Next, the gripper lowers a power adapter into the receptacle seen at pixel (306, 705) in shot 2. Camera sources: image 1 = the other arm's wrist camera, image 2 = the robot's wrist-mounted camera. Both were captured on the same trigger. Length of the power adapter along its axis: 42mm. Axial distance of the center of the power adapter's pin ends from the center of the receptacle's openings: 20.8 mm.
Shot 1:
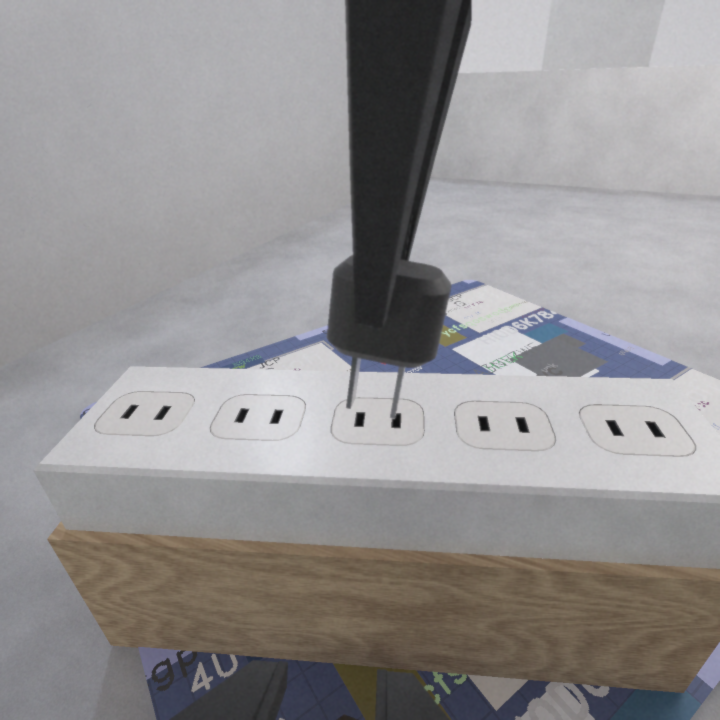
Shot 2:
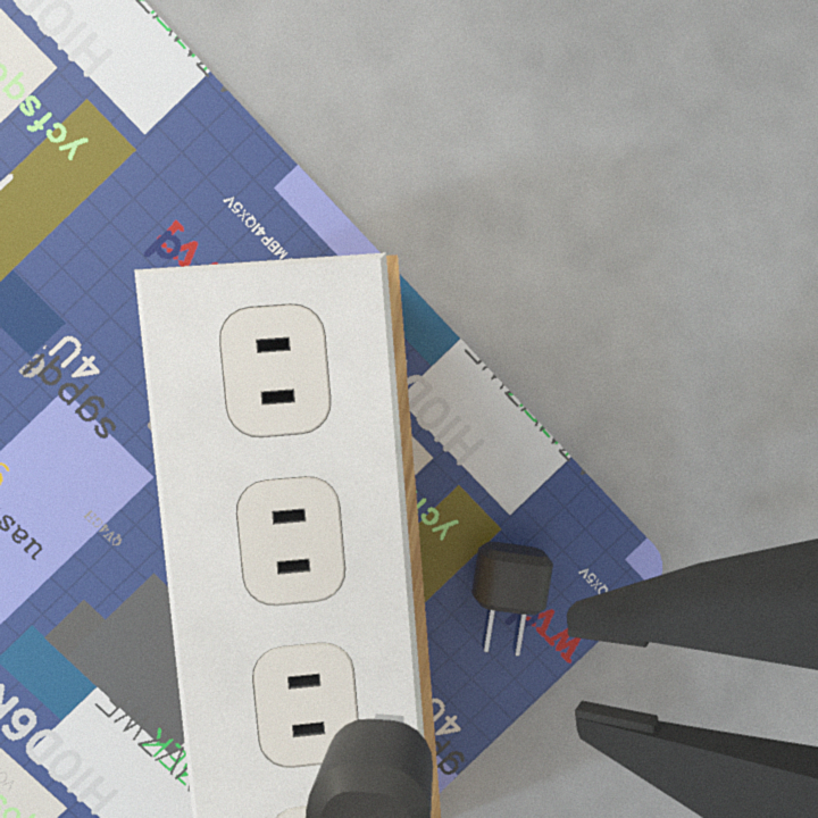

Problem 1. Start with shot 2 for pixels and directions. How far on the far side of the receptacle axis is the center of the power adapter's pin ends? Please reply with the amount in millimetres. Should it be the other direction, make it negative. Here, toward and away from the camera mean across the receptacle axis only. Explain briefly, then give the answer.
Shot 2: tip at (388, 746), receptacle at (306, 705)
Shot 1: tip at (371, 408), receptacle at (378, 419)
Let g be the gap along the axis, d the offset away from shot 2's camera, and s the offset to the right in shot 2
s ≈ 20.2 mm
In shot 2 it looks 5.4 mm out along the axis: 0.49 g + 0.87 d - 0.1 s = 5.4
In shot 1 it looks 3.2 mm out along the axis: 0.77 g + 0.15 d - 0.62 s = 3.2
Solving: g = 21.1 mm, d = -3.3 mm
=> -3.3
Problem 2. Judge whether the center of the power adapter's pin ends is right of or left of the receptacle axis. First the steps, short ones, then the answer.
Tip at (388, 746), receptacle at (306, 705)
Gap along the axis ≈ 20.8 mm
Pushed straight in, it lands at (386, 698)
Its miss has a component of 79.5 px right
Scale that way ≈ 3.94 px/mm
Offset = 79.5 / 3.94 = 20.2 mm
=> right
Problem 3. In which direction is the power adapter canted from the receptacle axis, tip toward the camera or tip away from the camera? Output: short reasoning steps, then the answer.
Tip at (388, 746)
20 mm back along its center line: (378, 795)
If it were straight, that would be at (390, 809)
The difference has a component of 12.7 px toward the camera
At about 5.03 px/mm, that's 12.7 / 5.03 = 2.5 mm
Its rear end leans asin(2.5 / 20) = 7° that way, so its tip points away from the camera
=> away
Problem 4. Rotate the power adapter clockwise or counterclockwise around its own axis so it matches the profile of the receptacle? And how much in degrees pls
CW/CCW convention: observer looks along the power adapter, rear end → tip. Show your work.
Across its tip, its midline runs from (374, 745) to (402, 747)
Matched to the receptacle, that would run from (374, 747) to (402, 746)
So it's rolled about 7° clockwise
=> 7 deg counterclockwise
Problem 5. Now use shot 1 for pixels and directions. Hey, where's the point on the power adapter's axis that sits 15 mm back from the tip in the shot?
(379, 362)
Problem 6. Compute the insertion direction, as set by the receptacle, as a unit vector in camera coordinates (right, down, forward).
[0.03, 0.85, 0.53]
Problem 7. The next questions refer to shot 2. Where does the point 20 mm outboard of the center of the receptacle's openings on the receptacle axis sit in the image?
(296, 753)
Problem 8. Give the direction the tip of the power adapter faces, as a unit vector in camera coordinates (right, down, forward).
[0.06, 0.07, 1.00]
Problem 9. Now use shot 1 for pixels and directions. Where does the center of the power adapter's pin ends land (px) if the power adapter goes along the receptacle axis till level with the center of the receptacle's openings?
(373, 461)
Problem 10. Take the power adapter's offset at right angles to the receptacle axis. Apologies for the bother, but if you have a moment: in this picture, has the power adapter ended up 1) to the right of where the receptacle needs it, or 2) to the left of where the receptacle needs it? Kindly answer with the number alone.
2
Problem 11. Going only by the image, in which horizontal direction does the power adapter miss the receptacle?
Leftward
